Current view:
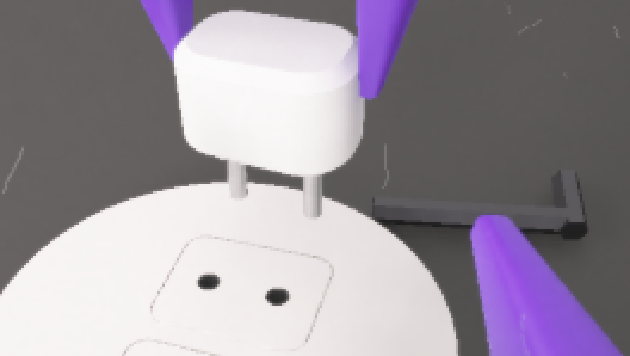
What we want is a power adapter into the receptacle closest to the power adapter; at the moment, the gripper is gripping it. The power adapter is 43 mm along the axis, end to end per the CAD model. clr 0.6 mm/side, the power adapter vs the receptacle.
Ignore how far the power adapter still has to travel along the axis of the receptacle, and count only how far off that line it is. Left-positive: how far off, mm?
-9.5 mm
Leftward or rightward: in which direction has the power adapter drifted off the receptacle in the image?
Rightward
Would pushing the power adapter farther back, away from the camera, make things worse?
Yes
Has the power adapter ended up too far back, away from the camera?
Yes
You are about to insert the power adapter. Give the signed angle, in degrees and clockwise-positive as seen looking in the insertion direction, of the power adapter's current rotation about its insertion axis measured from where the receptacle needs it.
+6°
